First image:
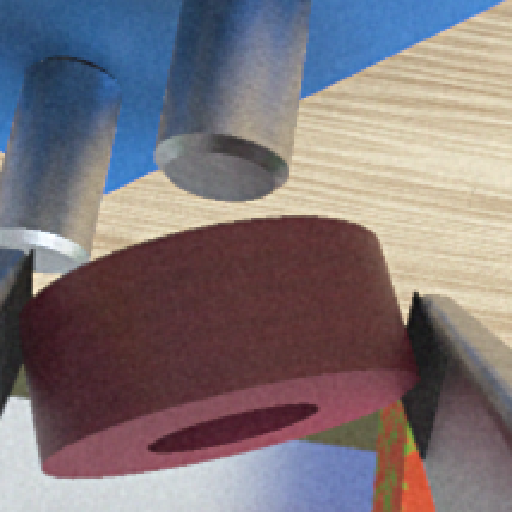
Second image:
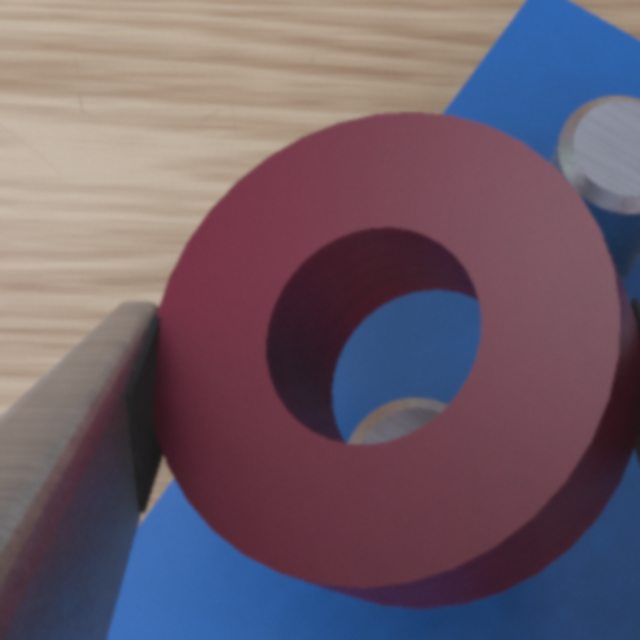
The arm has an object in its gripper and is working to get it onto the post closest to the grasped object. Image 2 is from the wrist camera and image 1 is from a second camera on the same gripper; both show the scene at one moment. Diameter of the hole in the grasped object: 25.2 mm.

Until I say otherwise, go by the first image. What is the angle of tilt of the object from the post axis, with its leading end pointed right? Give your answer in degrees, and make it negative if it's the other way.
-21
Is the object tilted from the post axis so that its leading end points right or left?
Left
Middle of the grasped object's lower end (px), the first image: (202, 291)
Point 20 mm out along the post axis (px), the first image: (200, 305)
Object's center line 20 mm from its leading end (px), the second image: (374, 335)
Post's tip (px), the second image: (418, 466)
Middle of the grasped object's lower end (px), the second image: (425, 384)
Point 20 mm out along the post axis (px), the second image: (429, 430)
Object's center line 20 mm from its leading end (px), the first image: (232, 421)
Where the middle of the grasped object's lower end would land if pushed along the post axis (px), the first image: (216, 197)
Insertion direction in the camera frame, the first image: [0.13, -0.92, 0.36]
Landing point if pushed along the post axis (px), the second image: (417, 415)
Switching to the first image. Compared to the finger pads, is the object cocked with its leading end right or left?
Left
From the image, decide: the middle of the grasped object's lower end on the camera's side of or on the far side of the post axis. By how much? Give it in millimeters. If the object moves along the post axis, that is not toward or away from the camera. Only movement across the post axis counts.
Far side, 7 mm
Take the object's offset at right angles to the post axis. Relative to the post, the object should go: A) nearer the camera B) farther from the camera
A
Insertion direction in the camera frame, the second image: [-0.05, 0.38, 0.92]
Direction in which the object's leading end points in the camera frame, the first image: [-0.23, -0.92, 0.32]
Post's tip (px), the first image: (219, 178)
